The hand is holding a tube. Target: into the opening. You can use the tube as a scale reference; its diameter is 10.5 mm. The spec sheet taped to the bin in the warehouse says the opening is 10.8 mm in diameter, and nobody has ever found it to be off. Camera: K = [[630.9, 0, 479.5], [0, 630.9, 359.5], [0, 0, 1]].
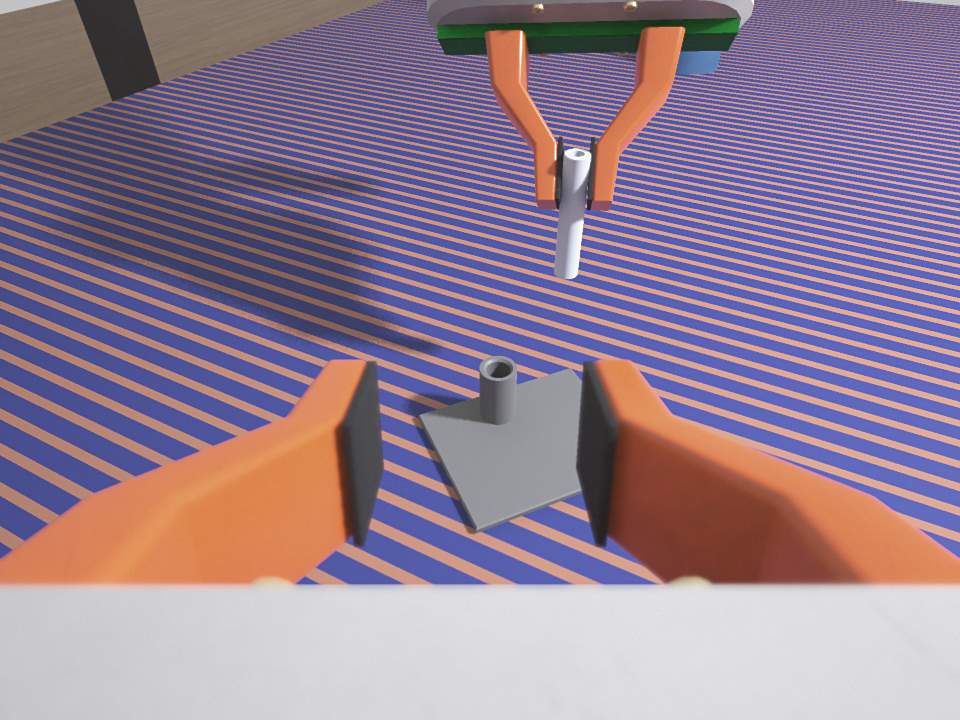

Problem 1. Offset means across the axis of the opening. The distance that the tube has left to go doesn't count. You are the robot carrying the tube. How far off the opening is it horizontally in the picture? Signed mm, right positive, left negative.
+26.8 mm

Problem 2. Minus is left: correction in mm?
-26.8 mm

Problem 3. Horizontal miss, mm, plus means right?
26.8 mm

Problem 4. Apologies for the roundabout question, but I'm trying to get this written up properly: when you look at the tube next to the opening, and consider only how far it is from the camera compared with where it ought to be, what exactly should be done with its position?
Move it closer to the camera

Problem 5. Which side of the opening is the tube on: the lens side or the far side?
the far side
